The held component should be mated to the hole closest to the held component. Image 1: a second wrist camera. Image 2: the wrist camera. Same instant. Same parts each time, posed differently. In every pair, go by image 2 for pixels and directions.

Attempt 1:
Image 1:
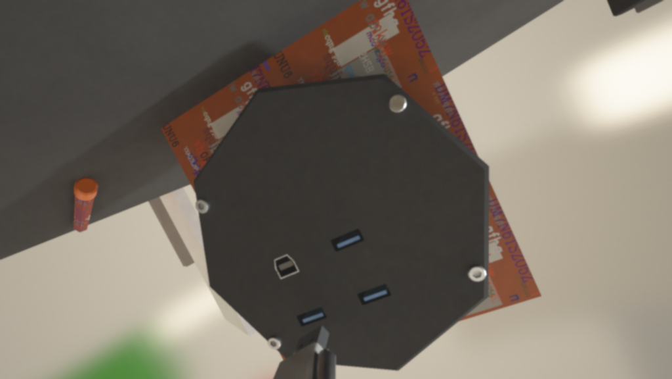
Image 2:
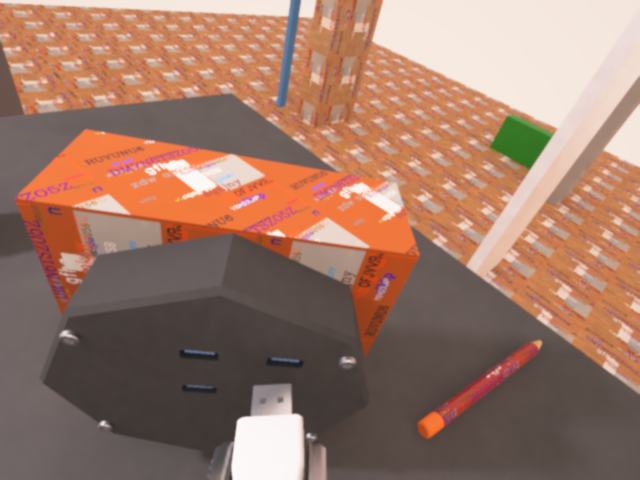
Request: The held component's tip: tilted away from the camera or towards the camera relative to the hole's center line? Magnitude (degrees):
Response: 8° away
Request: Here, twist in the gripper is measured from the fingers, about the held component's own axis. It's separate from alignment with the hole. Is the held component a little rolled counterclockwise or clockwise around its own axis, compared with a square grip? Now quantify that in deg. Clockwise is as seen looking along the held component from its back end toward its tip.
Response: 0°
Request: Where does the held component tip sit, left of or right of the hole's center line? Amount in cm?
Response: 0.34 cm left
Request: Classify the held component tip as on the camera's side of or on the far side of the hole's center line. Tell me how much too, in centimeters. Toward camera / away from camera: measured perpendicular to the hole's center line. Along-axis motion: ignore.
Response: 0.30 cm to the camera's side
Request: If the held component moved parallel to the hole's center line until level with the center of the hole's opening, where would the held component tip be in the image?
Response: [275, 358]
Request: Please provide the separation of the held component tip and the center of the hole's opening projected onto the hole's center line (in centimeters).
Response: 1.07

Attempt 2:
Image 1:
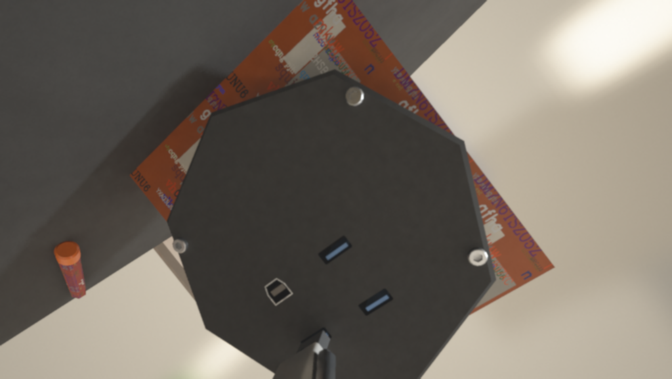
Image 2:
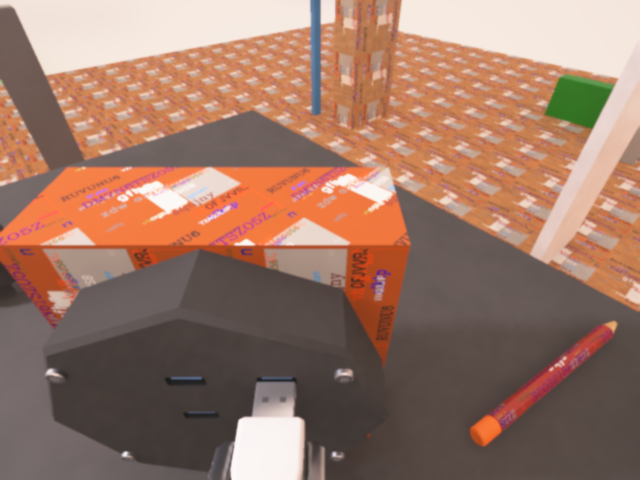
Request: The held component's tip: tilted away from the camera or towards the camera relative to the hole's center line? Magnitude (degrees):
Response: 0°
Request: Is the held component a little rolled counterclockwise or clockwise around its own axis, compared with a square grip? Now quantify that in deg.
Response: 0°
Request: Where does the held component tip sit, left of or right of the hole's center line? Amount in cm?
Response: 0.00 cm
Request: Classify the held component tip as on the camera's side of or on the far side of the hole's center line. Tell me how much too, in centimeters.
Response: 0.00 cm
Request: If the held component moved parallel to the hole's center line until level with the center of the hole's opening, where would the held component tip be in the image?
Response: [276, 381]
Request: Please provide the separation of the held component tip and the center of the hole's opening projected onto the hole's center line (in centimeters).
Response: 0.12

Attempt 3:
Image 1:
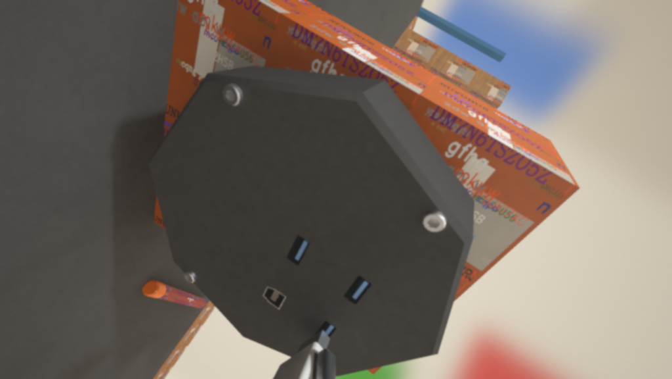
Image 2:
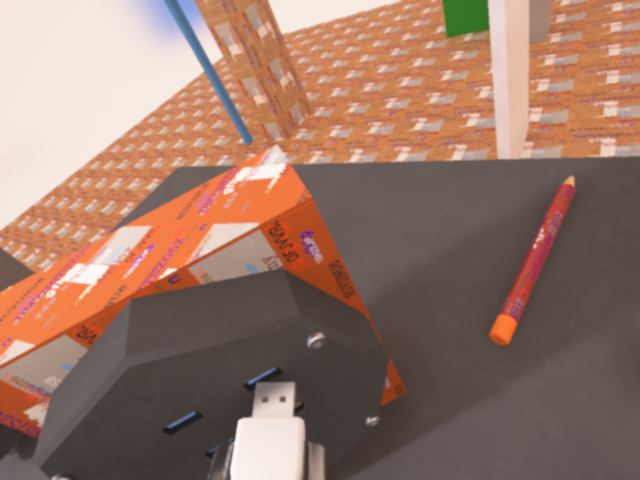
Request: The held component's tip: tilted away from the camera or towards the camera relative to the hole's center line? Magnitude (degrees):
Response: 4° towards
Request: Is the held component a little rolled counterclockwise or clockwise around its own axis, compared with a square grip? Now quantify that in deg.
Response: 2° counterclockwise
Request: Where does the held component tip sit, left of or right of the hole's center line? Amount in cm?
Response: 0.35 cm right
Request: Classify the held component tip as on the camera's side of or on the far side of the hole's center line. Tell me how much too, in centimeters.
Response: 0.03 cm to the far side
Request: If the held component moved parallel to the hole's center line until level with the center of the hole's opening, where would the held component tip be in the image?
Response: [274, 376]
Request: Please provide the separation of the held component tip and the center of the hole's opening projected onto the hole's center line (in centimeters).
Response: 0.34

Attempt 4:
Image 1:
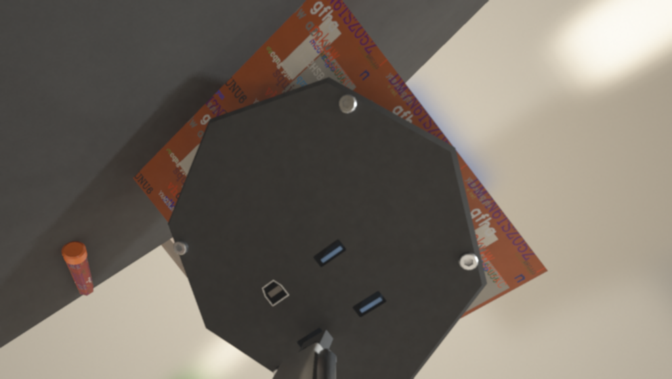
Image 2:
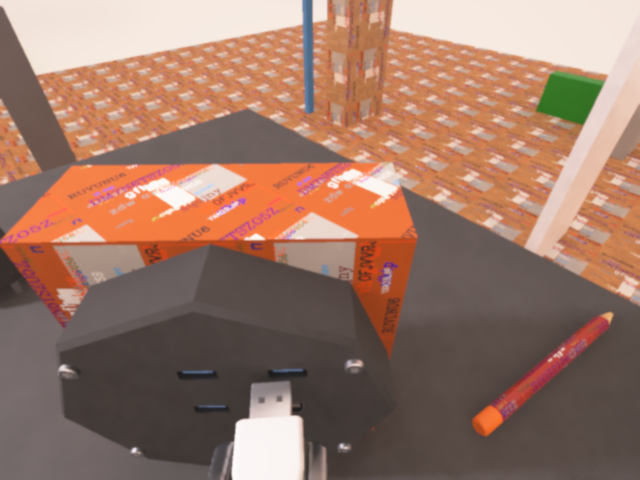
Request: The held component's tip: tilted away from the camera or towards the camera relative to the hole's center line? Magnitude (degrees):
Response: 0°
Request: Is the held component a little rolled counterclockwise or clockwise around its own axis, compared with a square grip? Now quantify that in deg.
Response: 0°
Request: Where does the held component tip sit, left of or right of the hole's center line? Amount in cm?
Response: 0.48 cm left
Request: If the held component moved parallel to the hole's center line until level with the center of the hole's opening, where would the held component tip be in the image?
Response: [272, 374]
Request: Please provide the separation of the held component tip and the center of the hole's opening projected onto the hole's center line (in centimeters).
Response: 0.38
